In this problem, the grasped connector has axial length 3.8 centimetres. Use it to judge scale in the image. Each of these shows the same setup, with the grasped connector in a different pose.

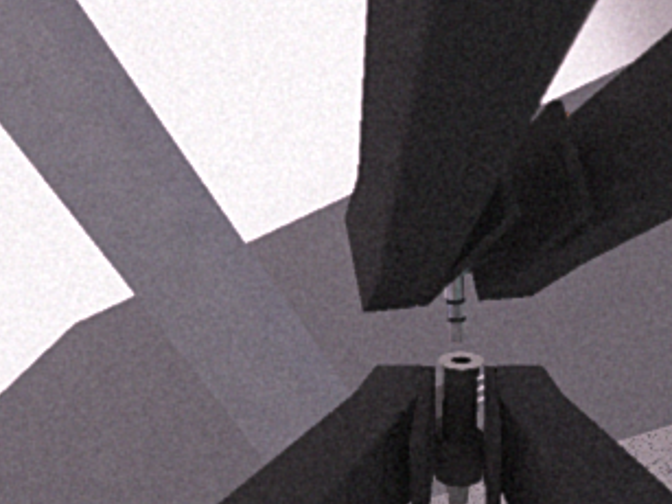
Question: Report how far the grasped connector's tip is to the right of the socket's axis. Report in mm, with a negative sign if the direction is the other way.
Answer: -0.6
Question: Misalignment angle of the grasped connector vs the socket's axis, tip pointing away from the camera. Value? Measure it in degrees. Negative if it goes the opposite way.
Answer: 2.0

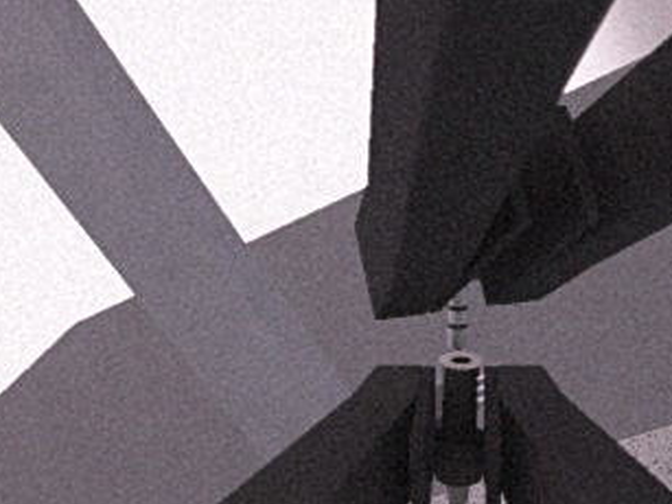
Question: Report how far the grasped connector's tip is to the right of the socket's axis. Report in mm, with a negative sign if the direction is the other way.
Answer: -0.8
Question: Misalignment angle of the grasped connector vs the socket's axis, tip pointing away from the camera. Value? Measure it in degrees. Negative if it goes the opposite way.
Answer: 0.5

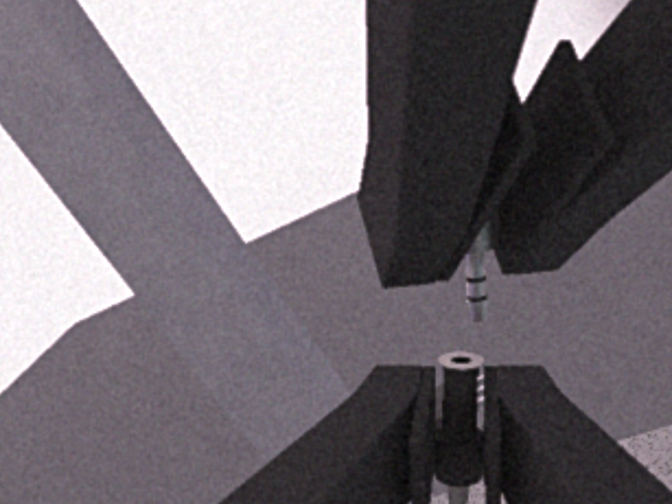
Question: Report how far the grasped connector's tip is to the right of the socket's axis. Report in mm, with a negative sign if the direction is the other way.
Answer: 3.1
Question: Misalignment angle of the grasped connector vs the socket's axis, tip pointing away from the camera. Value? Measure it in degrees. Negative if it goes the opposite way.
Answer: 3.0

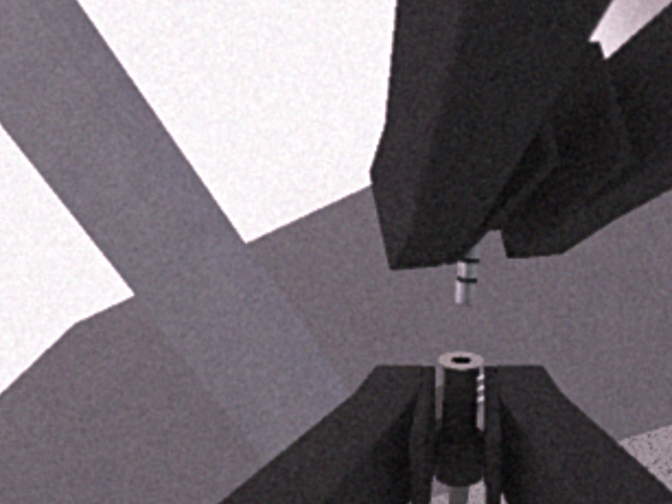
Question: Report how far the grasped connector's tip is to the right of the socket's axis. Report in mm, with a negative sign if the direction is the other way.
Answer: 0.3
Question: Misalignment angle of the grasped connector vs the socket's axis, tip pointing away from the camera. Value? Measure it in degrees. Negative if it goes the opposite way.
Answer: -2.4

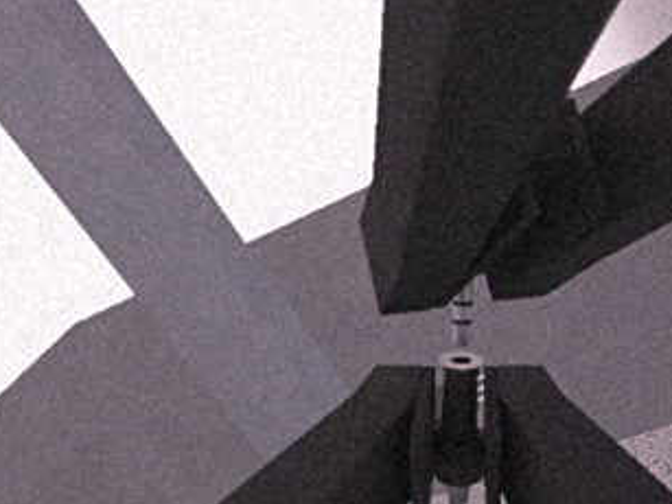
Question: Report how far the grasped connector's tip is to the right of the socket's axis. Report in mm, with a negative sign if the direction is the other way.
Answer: 0.0
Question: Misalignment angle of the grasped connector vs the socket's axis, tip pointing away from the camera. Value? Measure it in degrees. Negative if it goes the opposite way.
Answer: 0.0

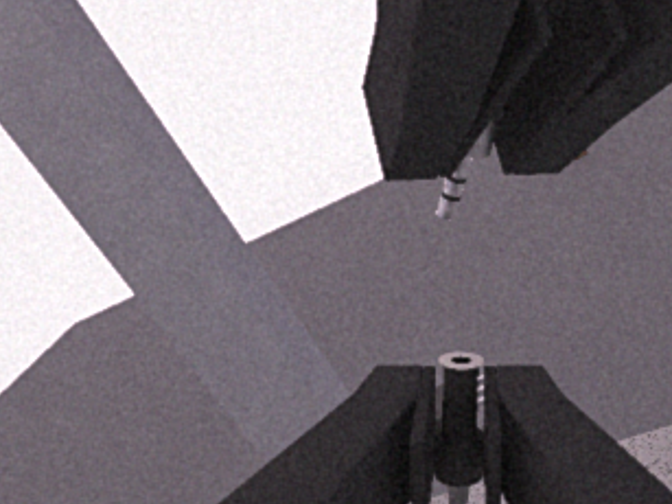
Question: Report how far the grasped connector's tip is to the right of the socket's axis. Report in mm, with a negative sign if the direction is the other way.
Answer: -3.4
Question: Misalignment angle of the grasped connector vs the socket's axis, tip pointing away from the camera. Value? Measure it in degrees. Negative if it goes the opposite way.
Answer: 15.3

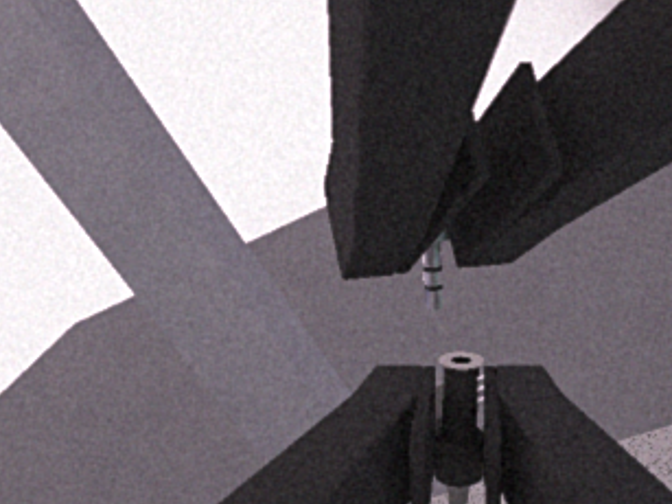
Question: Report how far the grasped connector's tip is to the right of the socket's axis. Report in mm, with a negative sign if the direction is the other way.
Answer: -5.0
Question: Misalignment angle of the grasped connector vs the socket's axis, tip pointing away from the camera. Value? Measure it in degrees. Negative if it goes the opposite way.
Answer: 2.1

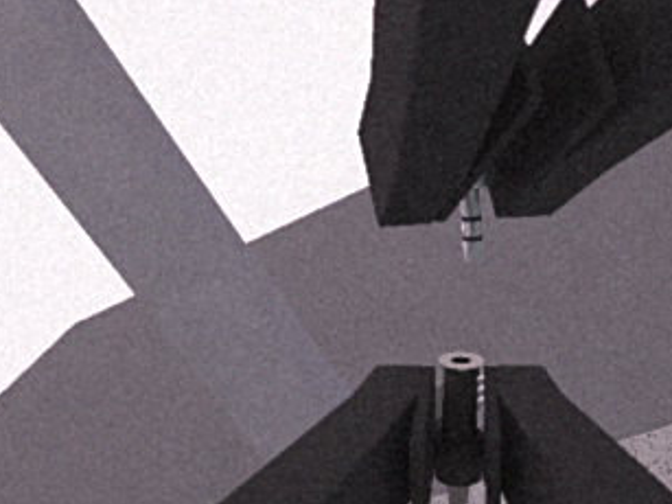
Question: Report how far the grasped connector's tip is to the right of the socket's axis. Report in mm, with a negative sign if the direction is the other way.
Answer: 1.9
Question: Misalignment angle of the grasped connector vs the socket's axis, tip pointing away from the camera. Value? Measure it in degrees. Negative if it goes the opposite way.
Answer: 0.3
